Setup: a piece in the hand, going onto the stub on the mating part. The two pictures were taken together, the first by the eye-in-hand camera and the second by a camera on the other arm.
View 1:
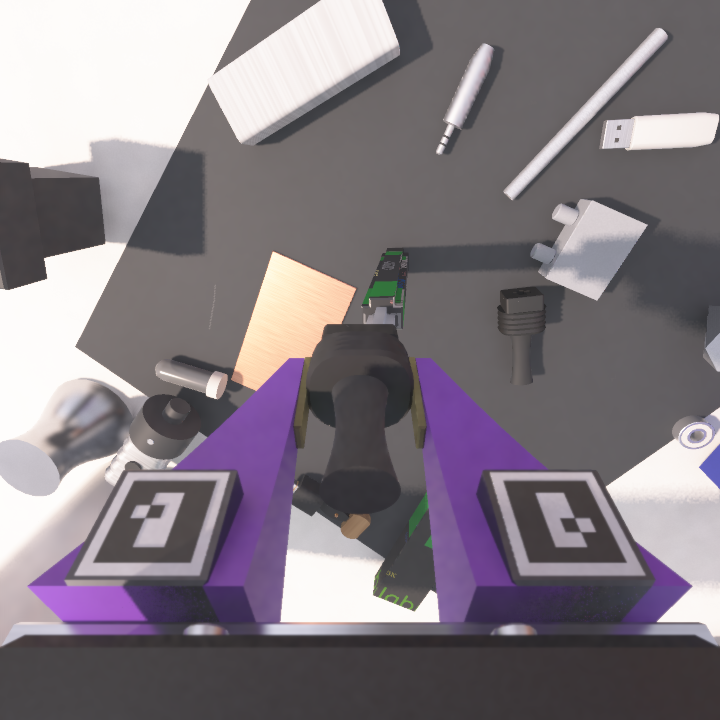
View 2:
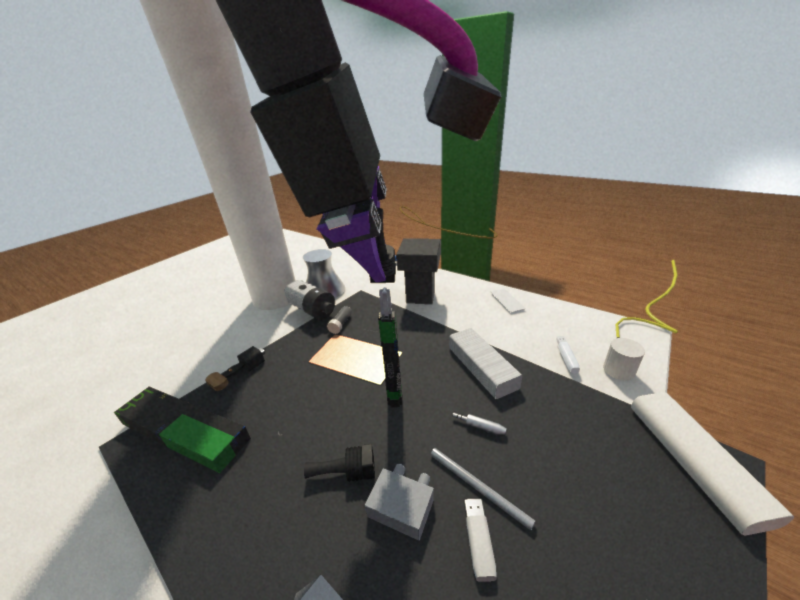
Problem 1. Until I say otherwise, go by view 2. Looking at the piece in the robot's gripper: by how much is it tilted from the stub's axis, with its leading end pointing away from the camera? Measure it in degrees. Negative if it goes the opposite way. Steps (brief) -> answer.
Leading end at (383, 276)
30 mm back along its center line: (379, 242)
If it were straight, that would be at (379, 239)
The difference has a component of 1.9 px towards the camera
At about 0.55 px/mm, that's 1.9 / 0.55 = 3.5 mm
Its rear end leans asin(3.5 / 30) = 7° that way, so its leading end points away from the camera
So: 7
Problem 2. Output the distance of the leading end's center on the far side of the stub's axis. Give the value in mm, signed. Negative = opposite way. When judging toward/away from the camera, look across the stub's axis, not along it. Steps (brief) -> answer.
View 2: leading end at (383, 276), stub at (384, 289)
View 1: leading end at (360, 357), stub at (376, 343)
Let g be the gap along the axis, d the offset away from view 2's camera, and s the offset to the right in view 2
s ≈ 0.2 mm
In view 2 it looks 10.2 mm out along the axis: 0.86 g + 0.51 d = 10.2
In view 1 it looks -3.5 mm across the axis (right is positive): -0.95 d - 0.32 s = -3.5
Solving: g = 9.7 mm, d = 3.6 mm
So: 3.6
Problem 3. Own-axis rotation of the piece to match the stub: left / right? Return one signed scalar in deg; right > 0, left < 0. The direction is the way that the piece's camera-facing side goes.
3
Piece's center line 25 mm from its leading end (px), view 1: (360, 401)
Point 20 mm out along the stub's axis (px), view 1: (369, 373)
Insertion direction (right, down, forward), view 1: [0.12, -0.40, 0.91]
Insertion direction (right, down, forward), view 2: [0.06, 0.84, 0.54]
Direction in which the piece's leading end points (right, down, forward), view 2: [0.05, 0.77, 0.63]
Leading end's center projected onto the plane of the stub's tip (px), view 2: (384, 286)
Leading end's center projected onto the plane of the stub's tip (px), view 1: (363, 344)
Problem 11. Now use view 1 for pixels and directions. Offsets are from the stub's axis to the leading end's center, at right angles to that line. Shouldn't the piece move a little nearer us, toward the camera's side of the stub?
Yes
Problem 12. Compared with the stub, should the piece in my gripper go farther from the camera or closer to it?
It should go closer to the camera.
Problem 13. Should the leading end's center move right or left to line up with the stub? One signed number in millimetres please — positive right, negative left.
3.5
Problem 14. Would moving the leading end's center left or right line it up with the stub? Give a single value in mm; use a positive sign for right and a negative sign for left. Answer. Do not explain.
3.5
